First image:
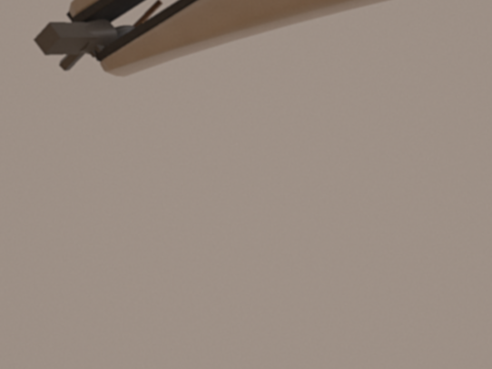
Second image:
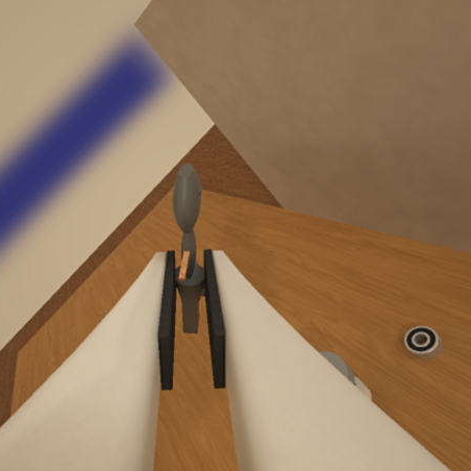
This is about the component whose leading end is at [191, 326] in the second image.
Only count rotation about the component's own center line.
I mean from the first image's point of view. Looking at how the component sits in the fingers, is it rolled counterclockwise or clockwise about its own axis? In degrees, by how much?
counterclockwise, 7°
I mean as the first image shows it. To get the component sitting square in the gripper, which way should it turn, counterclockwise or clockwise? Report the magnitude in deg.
clockwise, 7°
